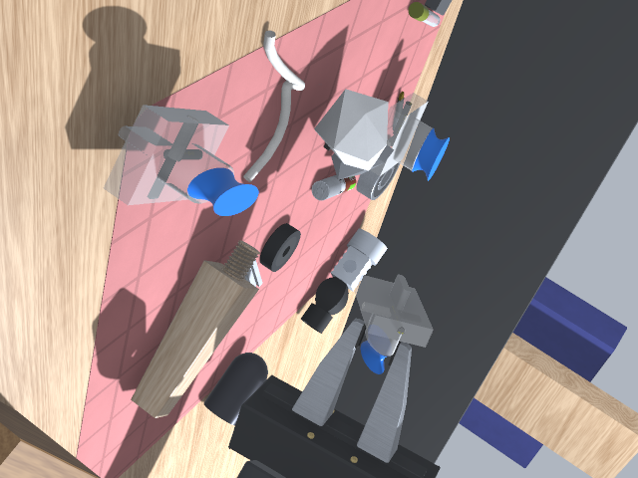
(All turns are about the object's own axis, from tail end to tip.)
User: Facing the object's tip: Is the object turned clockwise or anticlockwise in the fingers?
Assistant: anticlockwise
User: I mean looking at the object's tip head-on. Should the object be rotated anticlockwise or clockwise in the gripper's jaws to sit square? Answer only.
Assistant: clockwise
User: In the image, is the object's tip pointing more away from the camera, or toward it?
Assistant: toward
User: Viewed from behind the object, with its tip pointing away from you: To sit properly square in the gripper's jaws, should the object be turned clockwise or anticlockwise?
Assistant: anticlockwise
